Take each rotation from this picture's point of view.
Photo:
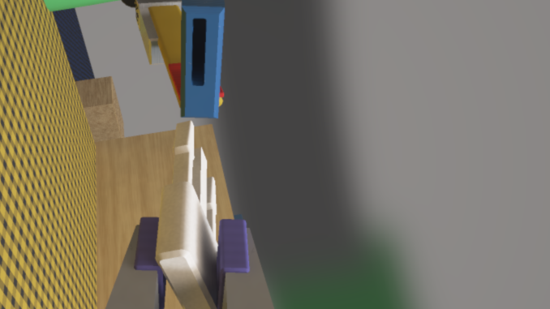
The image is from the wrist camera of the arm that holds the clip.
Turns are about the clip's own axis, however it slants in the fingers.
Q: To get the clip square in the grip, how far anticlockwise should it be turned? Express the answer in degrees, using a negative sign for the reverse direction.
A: -18

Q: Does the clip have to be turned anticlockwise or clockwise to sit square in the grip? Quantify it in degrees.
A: 18° clockwise
